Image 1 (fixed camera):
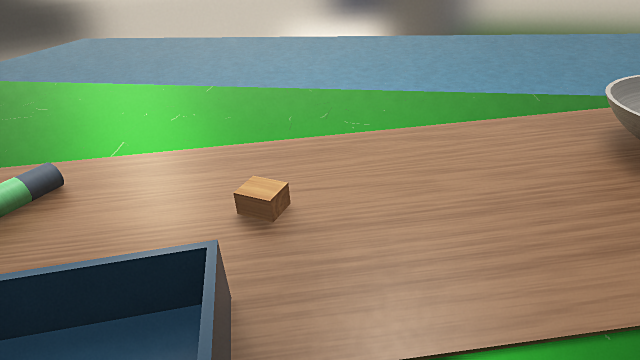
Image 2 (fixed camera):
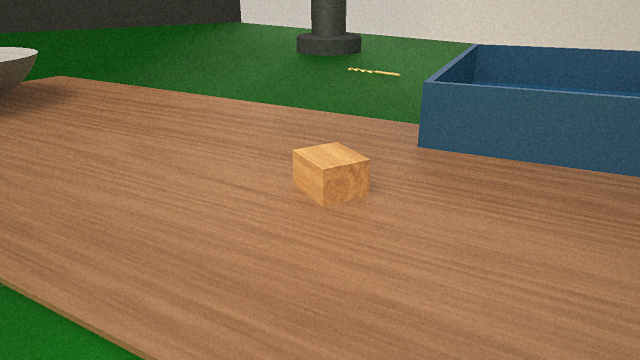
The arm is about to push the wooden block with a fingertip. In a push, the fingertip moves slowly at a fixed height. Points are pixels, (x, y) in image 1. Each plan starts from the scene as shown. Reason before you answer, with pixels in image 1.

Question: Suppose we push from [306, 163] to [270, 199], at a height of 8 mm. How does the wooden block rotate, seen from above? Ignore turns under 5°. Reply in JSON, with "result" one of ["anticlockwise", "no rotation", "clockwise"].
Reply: Center of mass: [262, 198]
Looking along the push, its line passes 5 mm left of the center of mass.
Pushing on the left turns it clockwise.
Answer: {"result": "clockwise"}

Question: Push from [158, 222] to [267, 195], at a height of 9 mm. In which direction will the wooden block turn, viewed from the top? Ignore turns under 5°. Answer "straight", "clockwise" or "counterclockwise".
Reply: Center of mass: [262, 198]
Looking along the push, its line passes 1 mm right of the center of mass.
The fingertip meets that side 34° from head-on, so it slides along it, and the force ends up left of the center of mass.
That turns it clockwise.
Answer: clockwise

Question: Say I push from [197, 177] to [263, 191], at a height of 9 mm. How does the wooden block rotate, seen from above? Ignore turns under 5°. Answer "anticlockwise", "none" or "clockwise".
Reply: Center of mass: [262, 198]
Looking along the push, its line passes 5 mm left of the center of mass.
Pushing on the left turns it clockwise.
Answer: clockwise

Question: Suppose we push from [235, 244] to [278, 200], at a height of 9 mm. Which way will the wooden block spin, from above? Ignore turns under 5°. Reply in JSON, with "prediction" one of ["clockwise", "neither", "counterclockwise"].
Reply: Center of mass: [262, 198]
Looking along the push, its line passes 11 mm right of the center of mass.
Pushing on the right turns it counterclockwise.
Answer: {"prediction": "counterclockwise"}

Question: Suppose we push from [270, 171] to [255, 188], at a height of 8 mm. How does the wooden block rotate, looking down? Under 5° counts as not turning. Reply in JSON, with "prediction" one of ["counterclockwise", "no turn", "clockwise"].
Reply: Center of mass: [262, 198]
Looking along the push, its line passes 8 mm right of the center of mass.
Pushing on the right turns it counterclockwise.
Answer: {"prediction": "counterclockwise"}

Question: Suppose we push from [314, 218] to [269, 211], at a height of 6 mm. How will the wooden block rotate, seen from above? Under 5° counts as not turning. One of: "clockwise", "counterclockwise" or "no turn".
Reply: Center of mass: [262, 198]
Looking along the push, its line passes 10 mm left of the center of mass.
Pushing on the left turns it clockwise.
Answer: clockwise

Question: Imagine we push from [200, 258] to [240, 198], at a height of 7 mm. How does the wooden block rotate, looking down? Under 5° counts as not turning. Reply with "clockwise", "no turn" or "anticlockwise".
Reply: Center of mass: [262, 198]
Looking along the push, its line passes 13 mm left of the center of mass.
Pushing on the left turns it clockwise.
Answer: clockwise

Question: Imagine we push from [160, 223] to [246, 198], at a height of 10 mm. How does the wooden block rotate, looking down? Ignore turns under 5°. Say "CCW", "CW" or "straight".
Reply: Center of mass: [262, 198]
The line of the push goes through the center of mass.
The fingertip meets that side 39° from head-on, so it slides along it, and the force ends up left of the center of mass.
That turns it clockwise.
Answer: CW
